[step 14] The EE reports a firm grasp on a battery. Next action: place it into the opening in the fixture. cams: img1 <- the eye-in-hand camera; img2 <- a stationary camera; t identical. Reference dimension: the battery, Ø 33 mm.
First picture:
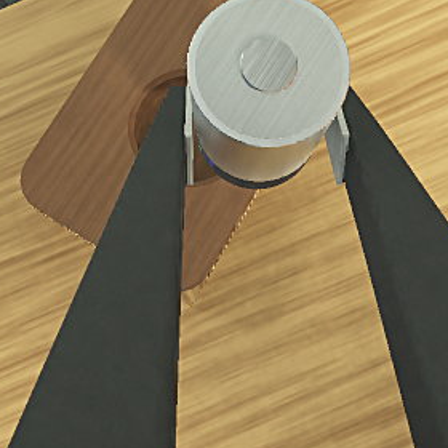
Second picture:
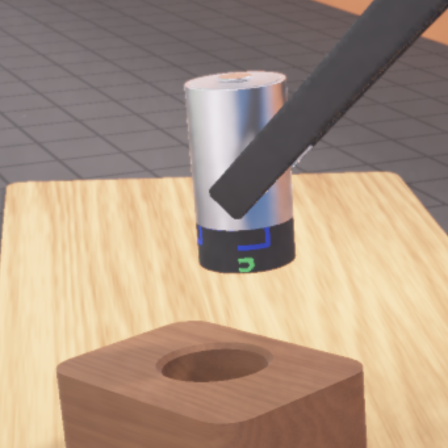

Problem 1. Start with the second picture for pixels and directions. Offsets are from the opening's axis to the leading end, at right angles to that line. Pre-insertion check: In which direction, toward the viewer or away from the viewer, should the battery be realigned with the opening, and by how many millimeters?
Toward the viewer, 16.0 mm

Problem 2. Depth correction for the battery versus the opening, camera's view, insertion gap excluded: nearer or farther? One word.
nearer

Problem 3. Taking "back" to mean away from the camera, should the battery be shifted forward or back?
forward

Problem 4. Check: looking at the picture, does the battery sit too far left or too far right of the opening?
Too far right

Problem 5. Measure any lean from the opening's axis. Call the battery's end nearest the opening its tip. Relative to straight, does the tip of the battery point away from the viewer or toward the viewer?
away
